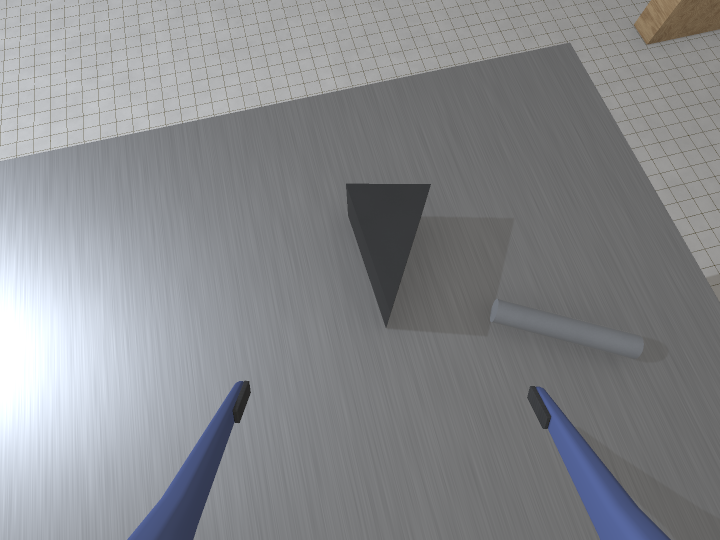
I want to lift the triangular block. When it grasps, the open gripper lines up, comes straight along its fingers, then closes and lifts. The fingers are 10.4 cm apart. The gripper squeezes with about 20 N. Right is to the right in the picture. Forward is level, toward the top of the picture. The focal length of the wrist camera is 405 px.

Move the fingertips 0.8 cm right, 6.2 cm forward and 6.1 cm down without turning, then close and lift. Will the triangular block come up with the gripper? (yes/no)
no

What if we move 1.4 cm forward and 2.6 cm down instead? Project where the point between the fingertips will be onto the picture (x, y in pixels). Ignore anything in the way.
(384, 359)

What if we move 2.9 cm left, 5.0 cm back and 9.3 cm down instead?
(328, 493)
